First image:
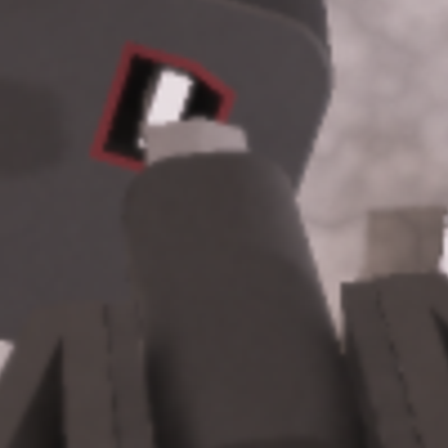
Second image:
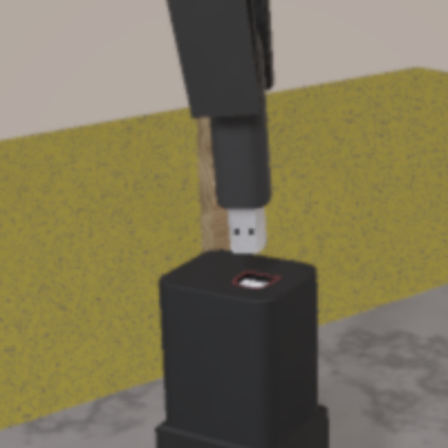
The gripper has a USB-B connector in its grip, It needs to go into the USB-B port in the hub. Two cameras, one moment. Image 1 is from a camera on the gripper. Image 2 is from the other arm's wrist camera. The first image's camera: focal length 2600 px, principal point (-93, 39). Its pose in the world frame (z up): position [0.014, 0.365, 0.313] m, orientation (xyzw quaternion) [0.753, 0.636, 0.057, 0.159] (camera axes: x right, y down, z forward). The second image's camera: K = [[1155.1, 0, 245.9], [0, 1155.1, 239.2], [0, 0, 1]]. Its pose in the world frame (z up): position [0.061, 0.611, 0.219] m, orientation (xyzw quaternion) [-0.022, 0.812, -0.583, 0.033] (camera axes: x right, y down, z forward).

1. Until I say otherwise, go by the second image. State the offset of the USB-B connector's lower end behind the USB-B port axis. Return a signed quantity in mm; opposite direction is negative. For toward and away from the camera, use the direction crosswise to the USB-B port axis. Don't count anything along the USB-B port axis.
-2.3
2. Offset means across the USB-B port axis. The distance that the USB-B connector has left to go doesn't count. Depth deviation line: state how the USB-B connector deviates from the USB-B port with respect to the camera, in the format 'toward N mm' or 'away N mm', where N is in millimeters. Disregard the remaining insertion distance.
toward 2.3 mm
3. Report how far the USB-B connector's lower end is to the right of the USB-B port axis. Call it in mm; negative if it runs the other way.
-1.3
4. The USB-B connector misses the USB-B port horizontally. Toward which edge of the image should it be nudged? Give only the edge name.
right
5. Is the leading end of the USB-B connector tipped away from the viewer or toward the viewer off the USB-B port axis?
Away
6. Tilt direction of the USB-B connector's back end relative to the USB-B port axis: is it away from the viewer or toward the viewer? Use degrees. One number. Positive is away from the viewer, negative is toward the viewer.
-5
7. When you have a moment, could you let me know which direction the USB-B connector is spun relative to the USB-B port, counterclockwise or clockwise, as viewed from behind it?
Counterclockwise
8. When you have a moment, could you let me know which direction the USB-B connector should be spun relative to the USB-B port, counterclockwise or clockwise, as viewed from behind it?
Clockwise
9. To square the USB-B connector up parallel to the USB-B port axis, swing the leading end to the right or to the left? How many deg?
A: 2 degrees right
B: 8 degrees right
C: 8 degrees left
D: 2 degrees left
D
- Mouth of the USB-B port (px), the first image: (164, 116)
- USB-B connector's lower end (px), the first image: (195, 168)
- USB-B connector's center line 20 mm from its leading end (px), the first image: (220, 279)
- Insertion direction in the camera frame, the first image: [0.12, -0.31, 0.94]
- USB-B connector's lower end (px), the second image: (247, 247)
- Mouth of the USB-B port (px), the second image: (254, 280)
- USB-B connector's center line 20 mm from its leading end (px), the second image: (242, 168)
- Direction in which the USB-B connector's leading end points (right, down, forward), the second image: [0.07, 0.91, 0.40]
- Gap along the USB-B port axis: 9.2 mm
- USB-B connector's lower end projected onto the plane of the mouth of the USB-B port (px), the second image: (248, 283)
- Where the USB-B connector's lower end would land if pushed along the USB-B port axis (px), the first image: (197, 125)
